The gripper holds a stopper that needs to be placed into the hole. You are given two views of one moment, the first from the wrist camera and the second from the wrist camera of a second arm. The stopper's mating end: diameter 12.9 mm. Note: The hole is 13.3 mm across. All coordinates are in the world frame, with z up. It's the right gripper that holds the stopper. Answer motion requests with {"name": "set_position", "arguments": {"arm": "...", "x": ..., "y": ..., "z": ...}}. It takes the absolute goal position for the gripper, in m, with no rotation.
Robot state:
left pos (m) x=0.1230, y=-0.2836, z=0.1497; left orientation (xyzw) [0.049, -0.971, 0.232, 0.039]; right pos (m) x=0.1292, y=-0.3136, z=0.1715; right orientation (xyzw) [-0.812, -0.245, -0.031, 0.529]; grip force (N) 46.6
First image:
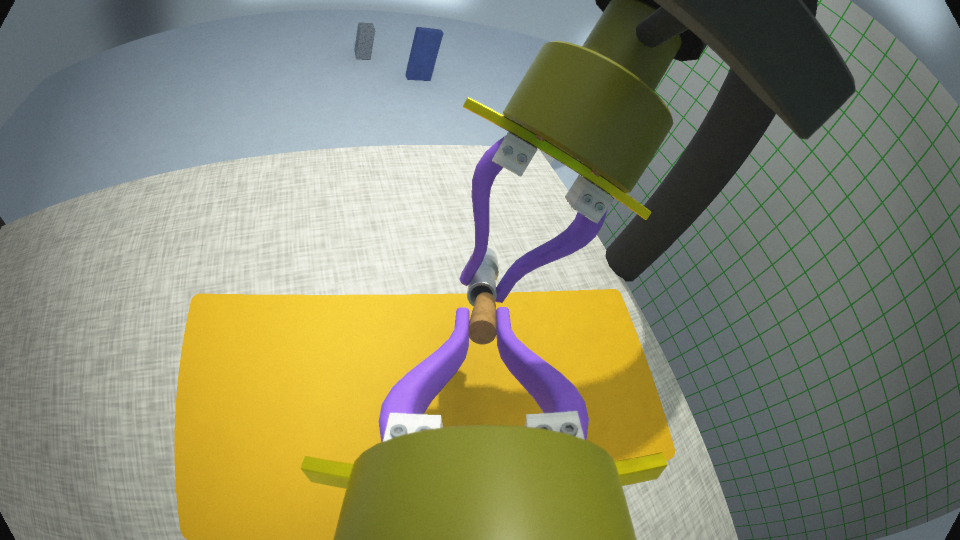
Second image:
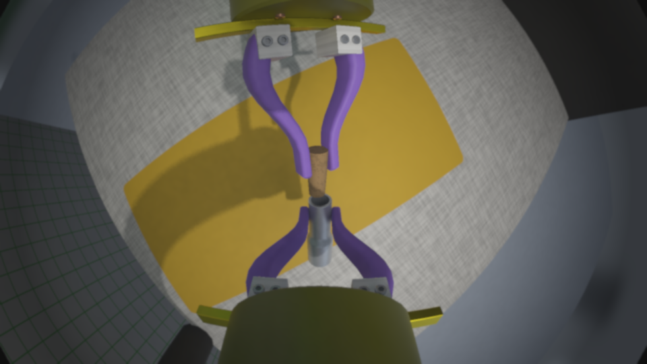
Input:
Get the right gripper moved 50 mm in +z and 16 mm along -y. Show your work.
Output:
Now at x=0.1292, y=-0.3136, z=0.1715
Move by x=0.0000, y=-0.0160, z=0.0500
x: 0.1292 + 0.0000 = 0.1292
y: -0.3136 - 0.0160 = -0.3296
z: 0.1715 + 0.0500 = 0.2215
So: {"name": "set_position", "arguments": {"arm": "right", "x": 0.1292, "y": -0.3296, "z": 0.2215}}
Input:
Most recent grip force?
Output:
46.6 N
